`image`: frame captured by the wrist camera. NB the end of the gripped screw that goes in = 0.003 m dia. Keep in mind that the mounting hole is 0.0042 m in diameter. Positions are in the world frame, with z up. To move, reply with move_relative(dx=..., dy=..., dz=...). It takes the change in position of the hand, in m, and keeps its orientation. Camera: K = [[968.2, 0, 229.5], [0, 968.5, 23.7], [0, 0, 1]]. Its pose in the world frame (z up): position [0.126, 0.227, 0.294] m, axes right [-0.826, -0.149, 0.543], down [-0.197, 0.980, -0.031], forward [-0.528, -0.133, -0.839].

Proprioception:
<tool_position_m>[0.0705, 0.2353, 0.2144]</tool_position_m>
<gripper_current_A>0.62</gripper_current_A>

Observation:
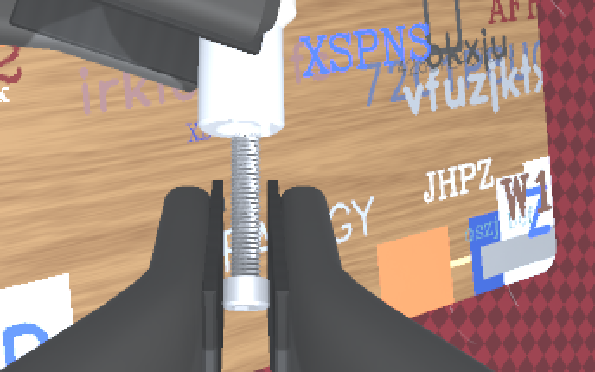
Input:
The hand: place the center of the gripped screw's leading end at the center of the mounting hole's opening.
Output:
move_relative(dx=-0.0017, dy=-0.0008, dz=-0.0035)
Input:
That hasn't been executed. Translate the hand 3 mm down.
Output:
move_relative(dx=0.0000, dy=0.0000, dz=-0.0030)
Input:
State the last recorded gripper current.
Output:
0.62 A
